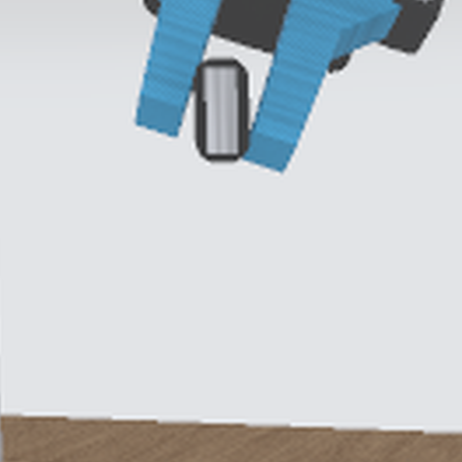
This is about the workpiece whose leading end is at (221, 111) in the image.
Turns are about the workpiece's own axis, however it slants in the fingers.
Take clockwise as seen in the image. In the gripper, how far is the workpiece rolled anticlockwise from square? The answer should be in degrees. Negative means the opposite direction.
+19.5
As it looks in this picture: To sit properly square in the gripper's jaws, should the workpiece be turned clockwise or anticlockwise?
Clockwise
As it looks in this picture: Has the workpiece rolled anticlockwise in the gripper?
Yes
